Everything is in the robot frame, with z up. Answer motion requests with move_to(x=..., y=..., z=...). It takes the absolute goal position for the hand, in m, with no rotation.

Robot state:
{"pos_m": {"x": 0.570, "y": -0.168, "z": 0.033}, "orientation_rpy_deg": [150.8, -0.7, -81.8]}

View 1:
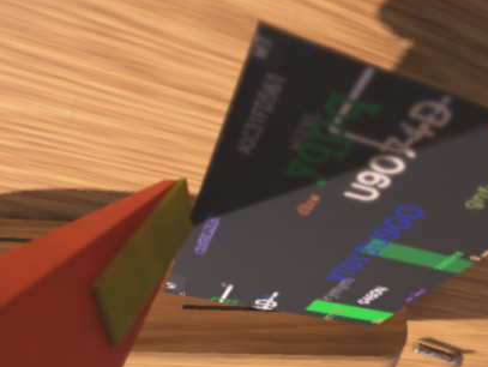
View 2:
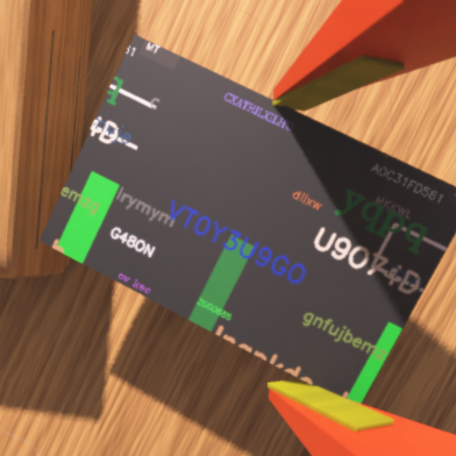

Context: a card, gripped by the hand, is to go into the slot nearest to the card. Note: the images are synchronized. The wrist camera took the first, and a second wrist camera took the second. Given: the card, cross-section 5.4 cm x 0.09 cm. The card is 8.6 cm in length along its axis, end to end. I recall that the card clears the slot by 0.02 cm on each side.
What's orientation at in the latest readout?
[150.8, -0.7, -81.8]
